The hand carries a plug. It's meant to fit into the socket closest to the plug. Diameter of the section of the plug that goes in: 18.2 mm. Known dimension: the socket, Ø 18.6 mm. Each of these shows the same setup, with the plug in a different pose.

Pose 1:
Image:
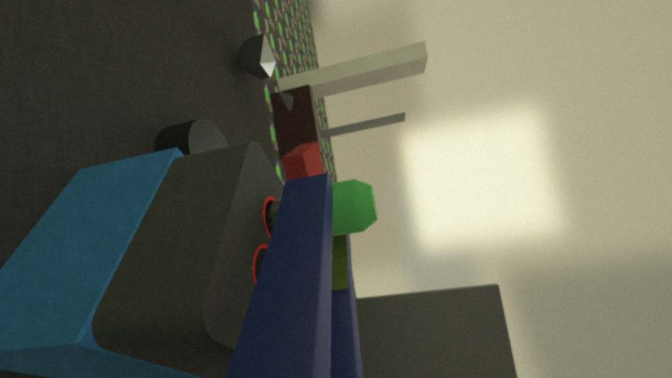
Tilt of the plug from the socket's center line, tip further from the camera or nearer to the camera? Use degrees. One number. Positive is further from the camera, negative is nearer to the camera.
0.0
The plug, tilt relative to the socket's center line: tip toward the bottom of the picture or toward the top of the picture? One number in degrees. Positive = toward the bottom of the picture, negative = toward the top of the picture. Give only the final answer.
0.0
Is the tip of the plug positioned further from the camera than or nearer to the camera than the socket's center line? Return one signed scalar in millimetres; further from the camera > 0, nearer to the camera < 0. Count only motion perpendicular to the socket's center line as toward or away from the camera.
0
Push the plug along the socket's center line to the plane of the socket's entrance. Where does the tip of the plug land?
[273, 219]

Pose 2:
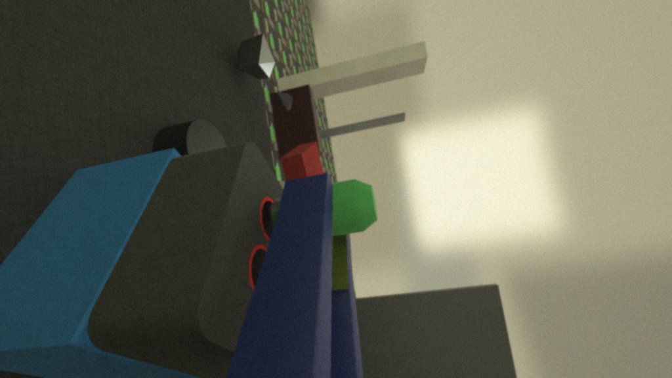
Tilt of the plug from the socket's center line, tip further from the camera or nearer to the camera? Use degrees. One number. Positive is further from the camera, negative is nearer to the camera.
0.0
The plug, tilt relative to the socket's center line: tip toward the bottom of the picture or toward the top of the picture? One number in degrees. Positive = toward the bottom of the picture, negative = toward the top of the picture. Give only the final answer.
0.0
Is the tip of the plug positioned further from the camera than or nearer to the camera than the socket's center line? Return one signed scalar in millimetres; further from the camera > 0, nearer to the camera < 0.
0
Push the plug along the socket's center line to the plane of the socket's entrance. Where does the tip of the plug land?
[270, 219]

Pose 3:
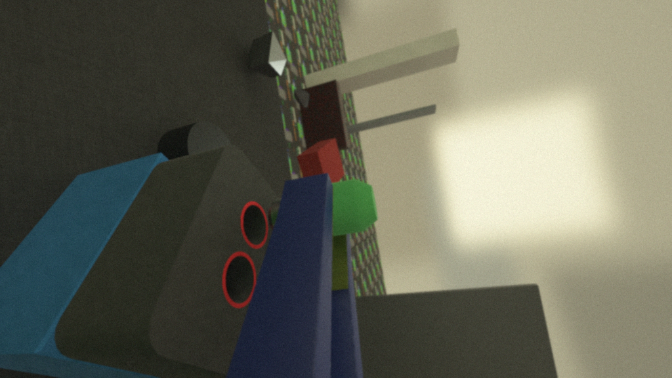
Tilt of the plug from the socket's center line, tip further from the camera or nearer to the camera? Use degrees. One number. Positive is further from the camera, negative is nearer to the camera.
-6.0
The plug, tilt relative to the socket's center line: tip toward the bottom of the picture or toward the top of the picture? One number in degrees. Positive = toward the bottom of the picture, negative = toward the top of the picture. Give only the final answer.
0.0
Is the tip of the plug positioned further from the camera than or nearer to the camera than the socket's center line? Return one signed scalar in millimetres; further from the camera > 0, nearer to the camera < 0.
6
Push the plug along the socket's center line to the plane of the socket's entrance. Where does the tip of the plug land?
[262, 221]

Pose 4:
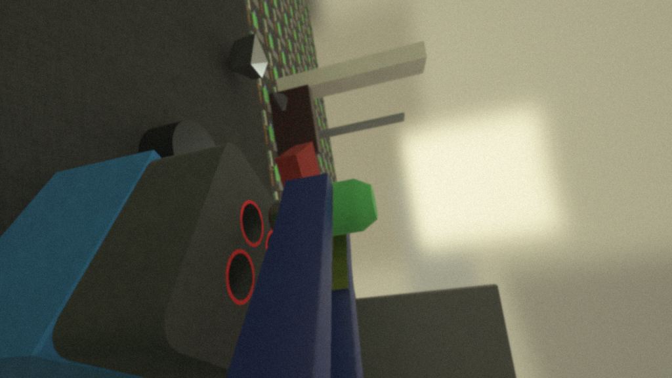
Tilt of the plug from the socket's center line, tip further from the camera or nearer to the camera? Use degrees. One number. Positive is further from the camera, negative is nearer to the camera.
1.1
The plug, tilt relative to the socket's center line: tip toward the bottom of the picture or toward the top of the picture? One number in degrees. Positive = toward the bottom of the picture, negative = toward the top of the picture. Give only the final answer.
0.7
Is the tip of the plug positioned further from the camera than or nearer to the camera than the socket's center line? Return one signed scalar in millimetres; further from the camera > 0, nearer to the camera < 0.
5
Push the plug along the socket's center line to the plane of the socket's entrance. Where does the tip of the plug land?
[257, 222]

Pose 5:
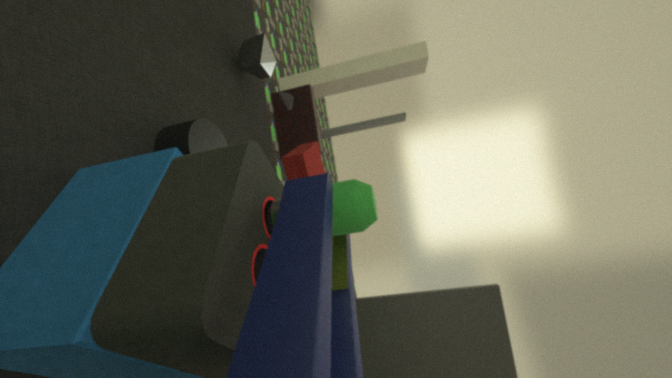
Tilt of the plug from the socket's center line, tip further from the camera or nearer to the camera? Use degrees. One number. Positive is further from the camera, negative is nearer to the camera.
-0.1
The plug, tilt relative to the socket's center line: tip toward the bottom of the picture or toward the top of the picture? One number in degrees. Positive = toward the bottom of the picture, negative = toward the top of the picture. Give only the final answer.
0.1
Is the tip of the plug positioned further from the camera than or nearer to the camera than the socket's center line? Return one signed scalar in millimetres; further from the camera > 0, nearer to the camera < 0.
0
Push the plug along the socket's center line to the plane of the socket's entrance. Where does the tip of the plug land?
[273, 219]

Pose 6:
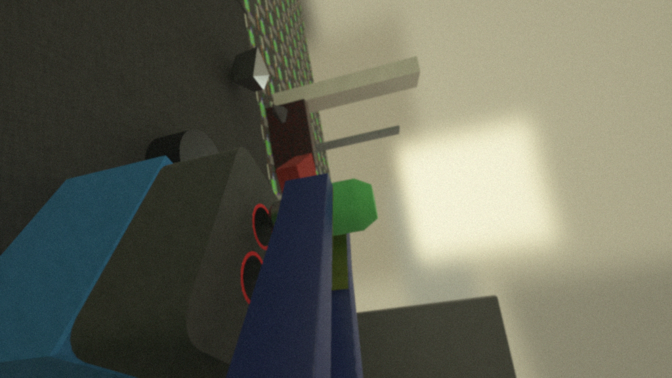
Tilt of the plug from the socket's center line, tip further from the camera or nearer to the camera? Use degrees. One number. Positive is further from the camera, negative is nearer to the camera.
0.0
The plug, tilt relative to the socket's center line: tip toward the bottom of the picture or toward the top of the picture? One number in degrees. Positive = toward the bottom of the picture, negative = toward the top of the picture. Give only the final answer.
0.0
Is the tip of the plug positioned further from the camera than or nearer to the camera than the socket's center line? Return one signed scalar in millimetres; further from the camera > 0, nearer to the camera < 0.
2
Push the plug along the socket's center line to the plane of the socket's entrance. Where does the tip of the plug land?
[264, 221]
